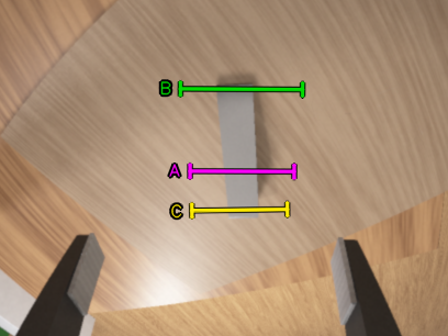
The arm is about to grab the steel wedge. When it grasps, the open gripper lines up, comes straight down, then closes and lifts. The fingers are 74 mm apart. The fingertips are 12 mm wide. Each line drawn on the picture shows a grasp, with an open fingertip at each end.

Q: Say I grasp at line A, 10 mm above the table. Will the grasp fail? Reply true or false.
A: false
